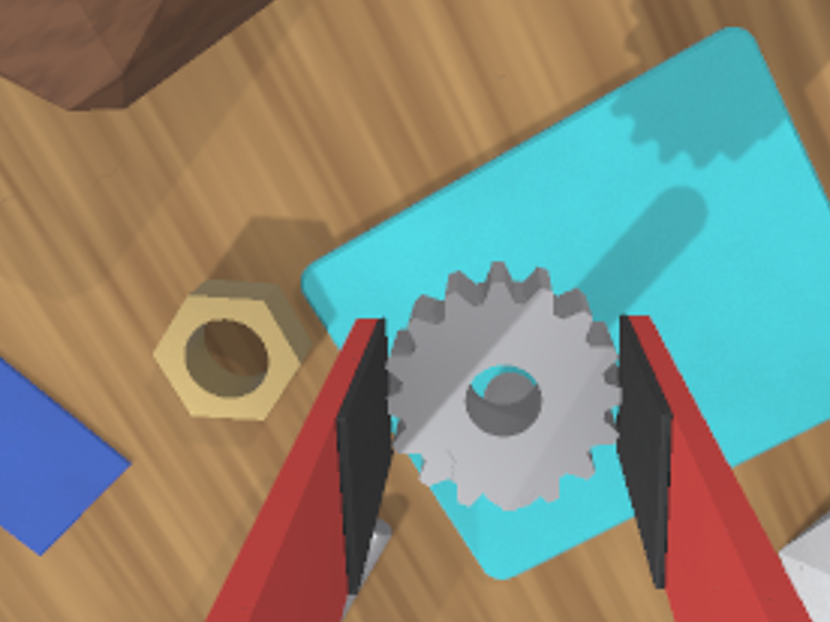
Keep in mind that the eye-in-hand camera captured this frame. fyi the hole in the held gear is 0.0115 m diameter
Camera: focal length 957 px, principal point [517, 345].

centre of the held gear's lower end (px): [503, 371]
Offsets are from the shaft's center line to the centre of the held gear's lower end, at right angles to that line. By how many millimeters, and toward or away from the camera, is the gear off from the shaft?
22.0 mm toward the camera.
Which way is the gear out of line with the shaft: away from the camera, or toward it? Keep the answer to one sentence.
It is out of line toward the camera.
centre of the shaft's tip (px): [512, 480]
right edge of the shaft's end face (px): [544, 479]
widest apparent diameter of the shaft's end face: 64 px
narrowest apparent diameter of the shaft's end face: 58 px
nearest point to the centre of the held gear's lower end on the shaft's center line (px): [513, 493]
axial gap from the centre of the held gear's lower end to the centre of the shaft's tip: 5.1 mm
